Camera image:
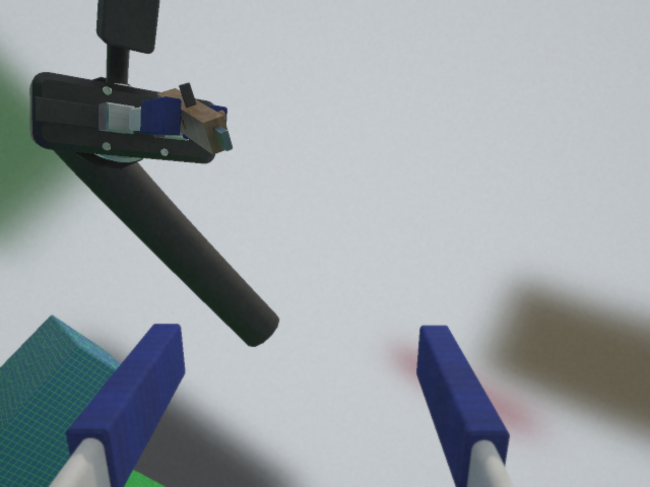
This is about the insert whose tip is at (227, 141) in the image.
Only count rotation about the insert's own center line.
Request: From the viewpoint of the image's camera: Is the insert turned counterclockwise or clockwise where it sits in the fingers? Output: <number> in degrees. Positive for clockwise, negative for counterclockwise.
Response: -26.2

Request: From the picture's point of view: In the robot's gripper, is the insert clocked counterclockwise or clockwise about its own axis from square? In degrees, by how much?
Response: 26.2° counterclockwise

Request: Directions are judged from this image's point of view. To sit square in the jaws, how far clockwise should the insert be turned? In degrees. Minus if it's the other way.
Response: 26.2

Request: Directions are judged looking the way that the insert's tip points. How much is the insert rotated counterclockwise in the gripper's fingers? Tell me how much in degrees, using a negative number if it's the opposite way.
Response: -26.2
